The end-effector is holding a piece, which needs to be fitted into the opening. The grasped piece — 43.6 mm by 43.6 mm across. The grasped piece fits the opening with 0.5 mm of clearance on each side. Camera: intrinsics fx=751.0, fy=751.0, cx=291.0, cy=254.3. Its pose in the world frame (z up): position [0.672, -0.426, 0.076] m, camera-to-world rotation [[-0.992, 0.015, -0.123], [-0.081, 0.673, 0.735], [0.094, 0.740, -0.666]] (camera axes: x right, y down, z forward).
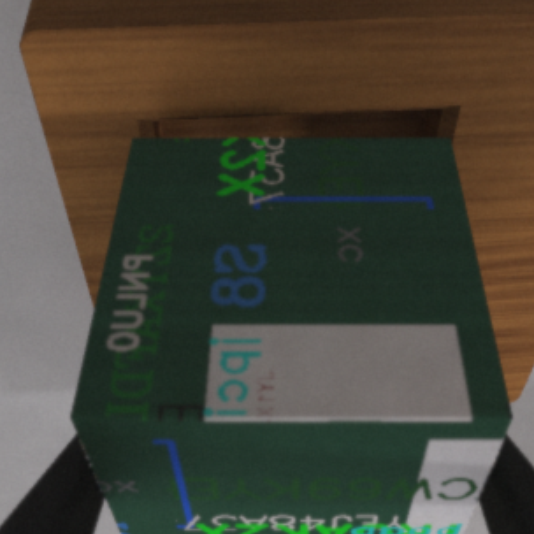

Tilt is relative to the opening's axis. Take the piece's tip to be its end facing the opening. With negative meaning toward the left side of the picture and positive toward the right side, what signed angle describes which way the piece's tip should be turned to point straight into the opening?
-5.4°

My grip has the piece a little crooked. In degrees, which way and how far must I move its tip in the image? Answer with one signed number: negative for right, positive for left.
5.4°

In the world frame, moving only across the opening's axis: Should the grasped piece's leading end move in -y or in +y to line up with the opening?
+y

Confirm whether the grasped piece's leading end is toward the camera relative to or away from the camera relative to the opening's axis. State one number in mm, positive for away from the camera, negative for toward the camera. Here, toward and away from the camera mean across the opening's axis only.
-6.1

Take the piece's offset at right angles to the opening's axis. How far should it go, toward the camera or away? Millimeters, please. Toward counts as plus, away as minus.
-6.1 mm

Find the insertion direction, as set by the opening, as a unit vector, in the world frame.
[0.00, 0.00, -1.00]

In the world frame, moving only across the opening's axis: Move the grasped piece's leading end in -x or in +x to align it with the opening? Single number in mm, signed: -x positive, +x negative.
2.5

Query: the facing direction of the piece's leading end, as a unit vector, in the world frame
[-0.09, -0.01, -1.00]

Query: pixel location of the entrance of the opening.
[297, 225]

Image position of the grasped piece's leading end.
[291, 244]

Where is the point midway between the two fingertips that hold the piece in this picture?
[291, 419]

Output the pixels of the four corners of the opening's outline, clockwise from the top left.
[152, 129], [445, 116], [407, 298], [179, 312]

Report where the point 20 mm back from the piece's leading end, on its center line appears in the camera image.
[291, 348]

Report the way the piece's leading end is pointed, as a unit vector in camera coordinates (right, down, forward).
[0.00, -0.74, 0.67]

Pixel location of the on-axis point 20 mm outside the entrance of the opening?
[310, 317]

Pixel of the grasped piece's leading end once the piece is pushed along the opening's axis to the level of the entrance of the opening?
[286, 201]

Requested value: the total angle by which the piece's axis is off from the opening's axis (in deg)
5.4
